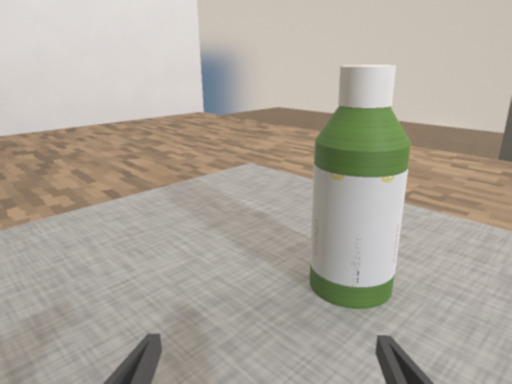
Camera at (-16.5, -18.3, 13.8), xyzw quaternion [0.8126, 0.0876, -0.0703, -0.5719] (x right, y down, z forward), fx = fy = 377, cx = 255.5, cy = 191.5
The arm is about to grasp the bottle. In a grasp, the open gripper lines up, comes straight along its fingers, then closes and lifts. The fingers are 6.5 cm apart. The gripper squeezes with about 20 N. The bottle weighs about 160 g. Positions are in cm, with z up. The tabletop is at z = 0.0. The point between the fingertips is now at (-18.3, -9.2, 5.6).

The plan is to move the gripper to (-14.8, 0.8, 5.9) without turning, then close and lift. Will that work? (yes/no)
no
